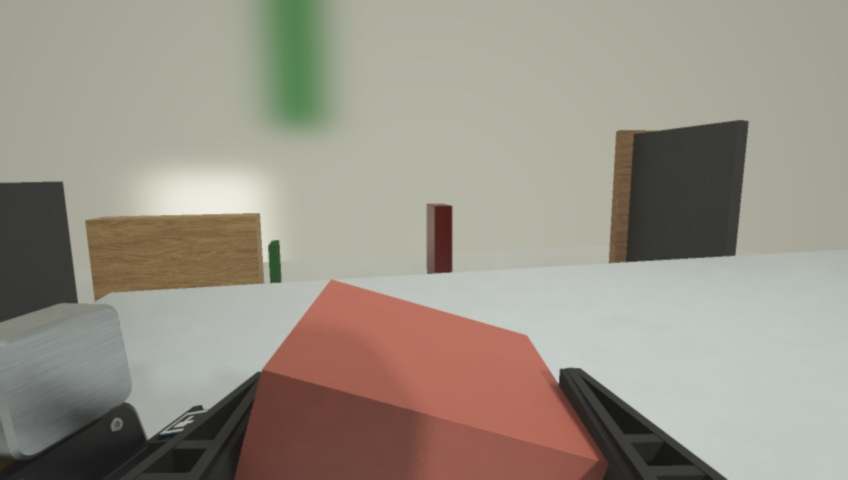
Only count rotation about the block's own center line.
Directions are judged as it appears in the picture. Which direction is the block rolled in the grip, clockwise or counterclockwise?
clockwise
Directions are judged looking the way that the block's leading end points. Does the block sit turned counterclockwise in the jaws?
no
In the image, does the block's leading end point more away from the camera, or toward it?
away
